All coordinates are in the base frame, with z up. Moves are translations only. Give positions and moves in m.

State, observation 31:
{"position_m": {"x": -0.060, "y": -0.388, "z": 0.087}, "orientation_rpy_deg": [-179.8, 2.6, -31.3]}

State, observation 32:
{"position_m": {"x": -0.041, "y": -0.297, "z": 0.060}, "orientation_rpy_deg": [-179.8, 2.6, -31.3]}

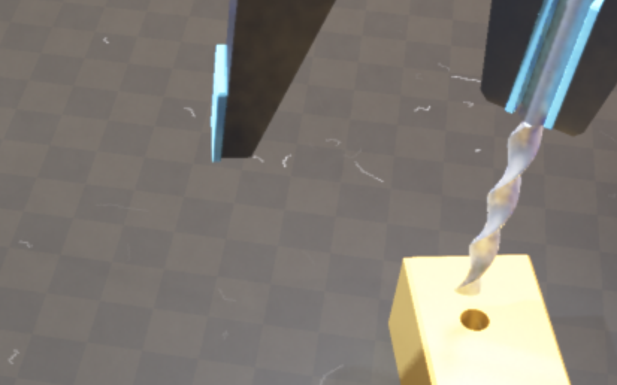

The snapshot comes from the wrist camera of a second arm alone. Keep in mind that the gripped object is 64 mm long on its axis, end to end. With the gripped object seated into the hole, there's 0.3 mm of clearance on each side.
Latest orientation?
[-179.8, 2.6, -31.3]
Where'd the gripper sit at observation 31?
{"x": -0.060, "y": -0.388, "z": 0.087}
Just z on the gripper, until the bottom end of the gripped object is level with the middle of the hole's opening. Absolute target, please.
{"x": -0.041, "y": -0.297, "z": 0.055}
